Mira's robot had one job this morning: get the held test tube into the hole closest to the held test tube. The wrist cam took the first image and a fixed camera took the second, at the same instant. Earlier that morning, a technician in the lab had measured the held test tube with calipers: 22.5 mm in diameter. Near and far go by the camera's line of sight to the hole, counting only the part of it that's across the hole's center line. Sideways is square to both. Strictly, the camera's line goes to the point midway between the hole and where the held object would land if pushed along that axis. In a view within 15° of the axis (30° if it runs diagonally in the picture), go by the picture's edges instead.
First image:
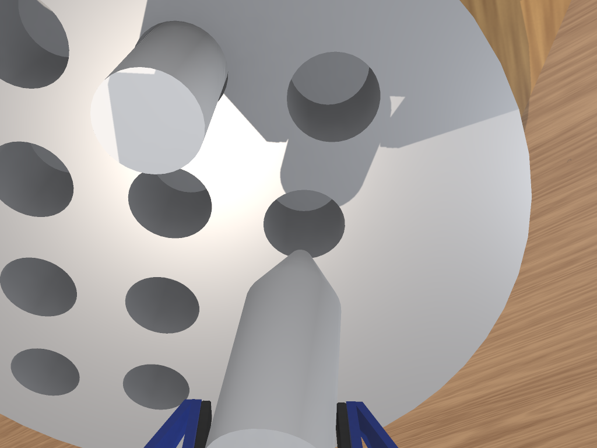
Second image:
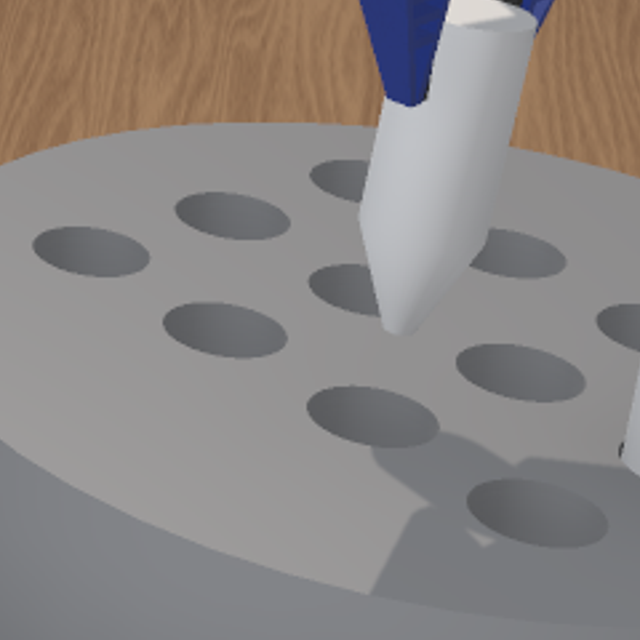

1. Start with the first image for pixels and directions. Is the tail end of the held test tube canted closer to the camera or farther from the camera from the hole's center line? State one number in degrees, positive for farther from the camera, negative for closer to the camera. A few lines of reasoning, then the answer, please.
If it were straight, the held test tube would be seen about 36° from end-on
It's seen about 36° from end-on
Its tail end leans 36 - 36 = 0°
Answer: 0
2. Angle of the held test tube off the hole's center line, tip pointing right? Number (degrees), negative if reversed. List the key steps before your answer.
Tip at (300, 258)
50 mm back along its center line: (276, 412)
If it were straight, that would be at (299, 415)
The difference has a component of 23.5 px left
At about 5.33 px/mm, that's 23.5 / 5.33 = 4.4 mm
Its tail end leans asin(4.4 / 50) = 5° that way, so its tip points right
Answer: +5
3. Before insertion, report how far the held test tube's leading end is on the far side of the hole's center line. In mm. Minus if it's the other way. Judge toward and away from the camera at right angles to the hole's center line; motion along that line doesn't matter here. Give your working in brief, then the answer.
The first image: tip at (300, 258), hole at (304, 225)
The second image: tip at (398, 329), hole at (372, 416)
Let g be the gap along the axis, d the offset away from the first image's camera, and s the offset to the right in the first image
s ≈ -0.9 mm
In the first image it looks 8.6 mm out along the axis: 0.54 g + 0.84 d = 8.6
In the second image it looks 16.6 mm out along the axis: 0.89 g + 0.22 d - 0.4 s = 16.6
Solving: g = 18.7 mm, d = -1.8 mm
Answer: -1.8
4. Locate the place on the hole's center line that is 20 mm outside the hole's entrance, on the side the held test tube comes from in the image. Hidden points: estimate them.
(304, 266)
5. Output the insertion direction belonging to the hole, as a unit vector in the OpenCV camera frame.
[0.01, -0.54, 0.84]
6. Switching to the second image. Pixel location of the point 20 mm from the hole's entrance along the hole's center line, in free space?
(389, 321)
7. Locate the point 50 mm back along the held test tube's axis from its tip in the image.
(456, 75)
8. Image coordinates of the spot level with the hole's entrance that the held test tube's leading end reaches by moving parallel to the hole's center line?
(383, 418)
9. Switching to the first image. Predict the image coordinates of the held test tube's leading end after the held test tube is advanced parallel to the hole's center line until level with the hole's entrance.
(301, 220)
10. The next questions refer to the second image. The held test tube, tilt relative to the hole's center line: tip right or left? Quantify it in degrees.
Left, 3 deg
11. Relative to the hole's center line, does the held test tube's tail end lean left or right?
Right
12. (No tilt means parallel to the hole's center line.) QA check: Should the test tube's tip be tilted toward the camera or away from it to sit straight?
The tip should be tilted 4° away from the camera.
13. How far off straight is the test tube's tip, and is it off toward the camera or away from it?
4°, toward the camera
